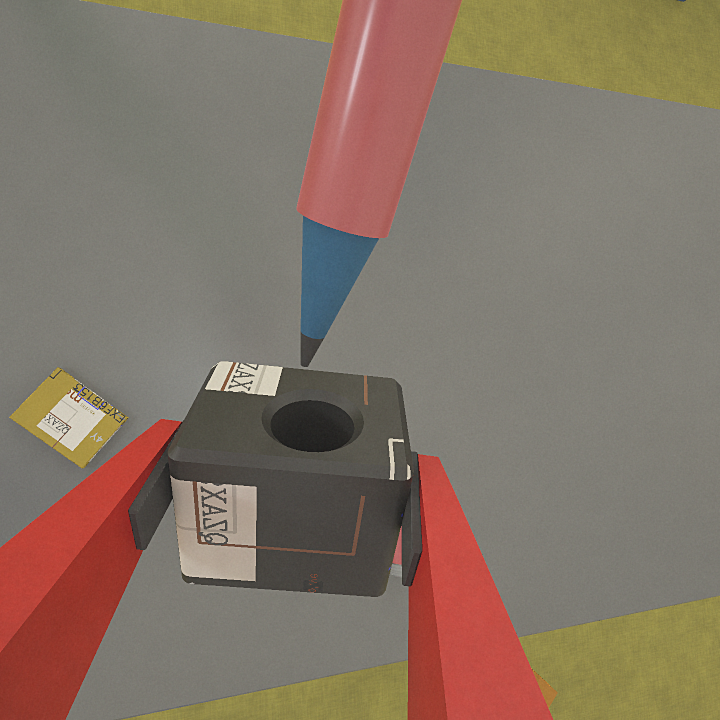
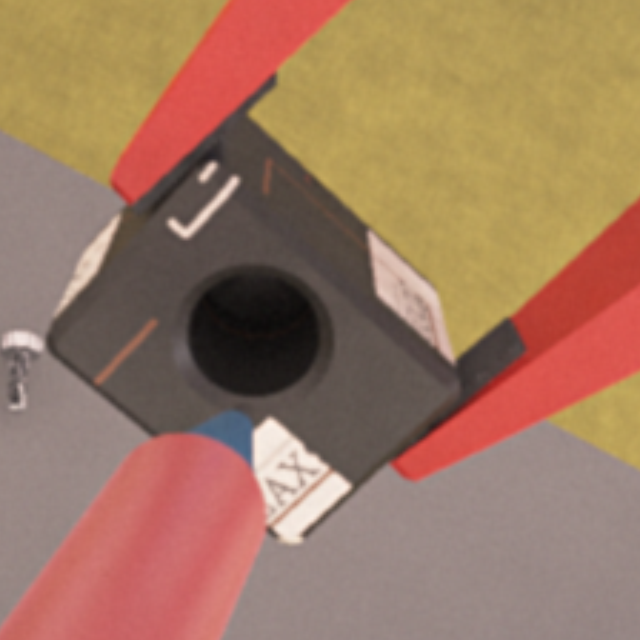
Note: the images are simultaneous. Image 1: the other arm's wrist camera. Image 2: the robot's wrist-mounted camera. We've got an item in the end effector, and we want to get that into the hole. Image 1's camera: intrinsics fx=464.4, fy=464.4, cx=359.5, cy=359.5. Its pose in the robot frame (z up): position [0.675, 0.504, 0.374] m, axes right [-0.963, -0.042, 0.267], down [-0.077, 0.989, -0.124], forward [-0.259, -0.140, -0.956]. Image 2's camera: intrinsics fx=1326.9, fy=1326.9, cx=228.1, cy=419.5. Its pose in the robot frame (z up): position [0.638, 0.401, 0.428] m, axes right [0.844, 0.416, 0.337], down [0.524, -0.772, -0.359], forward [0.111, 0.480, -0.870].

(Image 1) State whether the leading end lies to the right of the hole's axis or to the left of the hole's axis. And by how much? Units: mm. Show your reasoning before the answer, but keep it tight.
Leading end at (304, 365), hole at (313, 417)
Gap along the axis ≈ 11.3 mm
Pushed straight in, it lands at (301, 405)
Its miss has a component of 12.8 px to the left
Scale that way ≈ 4.28 px/mm
Offset = 12.8 / 4.28 = 3.0 mm
=> left, 3.0 mm
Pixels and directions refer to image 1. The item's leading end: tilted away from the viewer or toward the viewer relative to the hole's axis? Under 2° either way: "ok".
toward
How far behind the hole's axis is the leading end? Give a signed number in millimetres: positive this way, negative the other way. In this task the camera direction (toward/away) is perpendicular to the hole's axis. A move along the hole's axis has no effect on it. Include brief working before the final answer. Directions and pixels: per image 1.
Image 1: leading end at (304, 365), hole at (313, 417)
Image 2: leading end at (245, 408), hole at (253, 341)
Let g be the gap along the axis, d the offset away from image 1's camera, and s the offset to the right in image 1
s ≈ -3.0 mm
In image 1 it looks 11.7 mm out along the axis: 0.79 g + 0.61 d + 0.01 s = 11.7
In image 2 it looks -0.1 mm across the axis (right is positive): -0.57 d - 0.82 s = -0.1
Solving: g = 11.4 mm, d = 4.5 mm
=> 4.5
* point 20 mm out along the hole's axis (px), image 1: (320, 341)
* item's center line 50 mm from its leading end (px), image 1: (367, 128)
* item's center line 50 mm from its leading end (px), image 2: (149, 576)
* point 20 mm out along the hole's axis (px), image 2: (247, 399)
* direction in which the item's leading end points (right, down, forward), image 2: [0.21, -0.36, 0.91]
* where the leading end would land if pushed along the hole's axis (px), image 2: (248, 376)
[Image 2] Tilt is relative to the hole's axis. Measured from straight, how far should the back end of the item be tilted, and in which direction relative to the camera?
3°, away from the camera
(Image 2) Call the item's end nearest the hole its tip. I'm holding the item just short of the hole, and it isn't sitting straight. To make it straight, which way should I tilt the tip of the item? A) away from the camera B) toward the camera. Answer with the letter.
B
